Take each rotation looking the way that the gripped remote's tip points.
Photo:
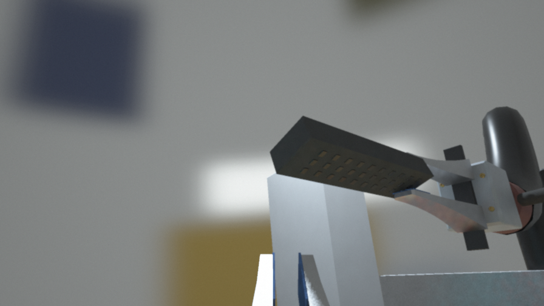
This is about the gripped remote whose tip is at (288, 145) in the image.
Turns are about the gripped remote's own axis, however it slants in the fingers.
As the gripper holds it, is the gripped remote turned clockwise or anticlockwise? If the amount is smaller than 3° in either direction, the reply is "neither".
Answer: Clockwise
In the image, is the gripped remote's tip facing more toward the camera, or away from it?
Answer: Toward
